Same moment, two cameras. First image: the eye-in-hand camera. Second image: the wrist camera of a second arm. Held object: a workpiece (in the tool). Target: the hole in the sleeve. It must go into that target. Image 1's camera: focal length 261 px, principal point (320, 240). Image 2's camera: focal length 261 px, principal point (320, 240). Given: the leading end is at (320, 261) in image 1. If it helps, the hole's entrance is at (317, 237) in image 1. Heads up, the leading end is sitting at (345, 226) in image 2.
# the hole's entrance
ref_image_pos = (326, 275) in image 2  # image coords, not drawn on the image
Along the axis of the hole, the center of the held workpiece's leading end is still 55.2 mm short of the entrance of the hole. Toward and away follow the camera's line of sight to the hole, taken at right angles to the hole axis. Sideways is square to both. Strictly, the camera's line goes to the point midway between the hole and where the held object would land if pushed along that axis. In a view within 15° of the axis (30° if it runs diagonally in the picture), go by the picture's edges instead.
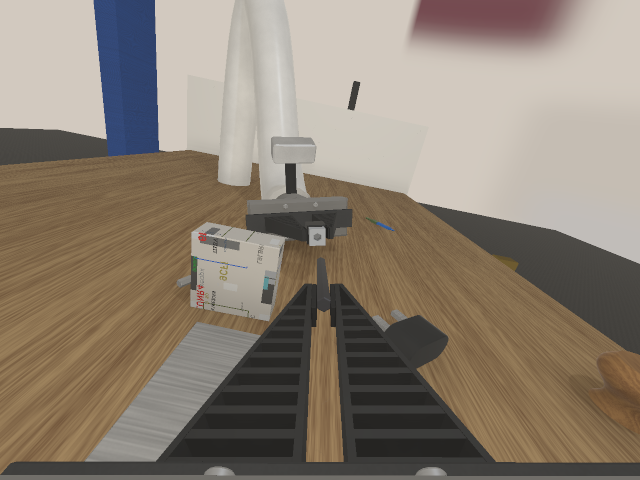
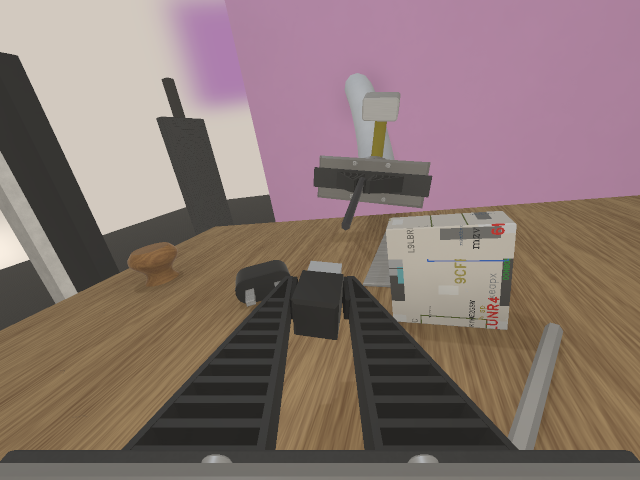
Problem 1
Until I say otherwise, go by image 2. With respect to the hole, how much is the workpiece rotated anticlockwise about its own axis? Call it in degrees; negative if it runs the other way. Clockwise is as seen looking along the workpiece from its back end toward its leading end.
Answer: -1
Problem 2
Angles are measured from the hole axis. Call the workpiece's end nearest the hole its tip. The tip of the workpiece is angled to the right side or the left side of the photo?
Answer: It is angled to the left side.
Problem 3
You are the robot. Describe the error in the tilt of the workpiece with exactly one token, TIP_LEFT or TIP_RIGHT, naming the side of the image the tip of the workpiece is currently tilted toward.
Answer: TIP_LEFT
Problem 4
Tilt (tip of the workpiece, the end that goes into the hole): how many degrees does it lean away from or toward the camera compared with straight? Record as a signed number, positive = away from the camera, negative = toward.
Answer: 8°
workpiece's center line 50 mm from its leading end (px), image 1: (322, 284)
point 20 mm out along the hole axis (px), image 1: (320, 243)
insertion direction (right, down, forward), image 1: [-0.12, -0.26, 0.96]
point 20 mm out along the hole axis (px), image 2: (331, 252)
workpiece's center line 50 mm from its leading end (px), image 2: (357, 192)
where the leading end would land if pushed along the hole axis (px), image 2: (335, 279)
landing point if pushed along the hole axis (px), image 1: (312, 239)
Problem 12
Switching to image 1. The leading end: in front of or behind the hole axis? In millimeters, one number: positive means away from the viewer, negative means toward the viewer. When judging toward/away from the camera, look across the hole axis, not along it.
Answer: 0.1
